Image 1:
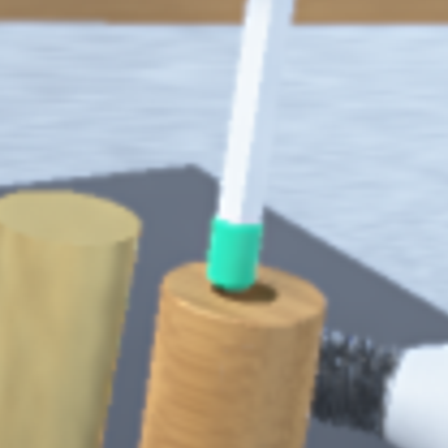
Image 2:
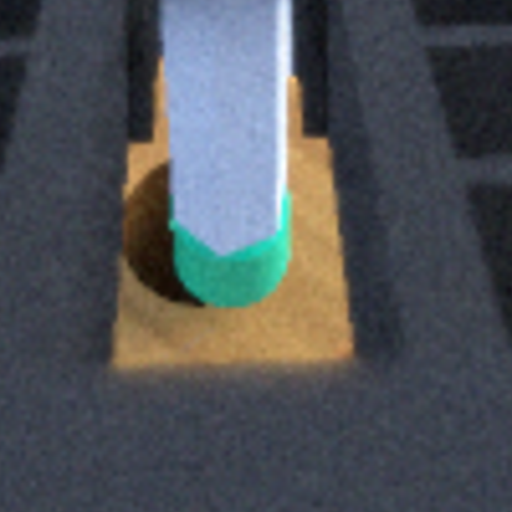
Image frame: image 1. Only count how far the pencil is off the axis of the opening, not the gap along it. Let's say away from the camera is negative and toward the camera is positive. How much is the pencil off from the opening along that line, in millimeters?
-1.6 mm
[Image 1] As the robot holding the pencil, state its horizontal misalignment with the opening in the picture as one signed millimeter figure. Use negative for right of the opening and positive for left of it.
+2.3 mm
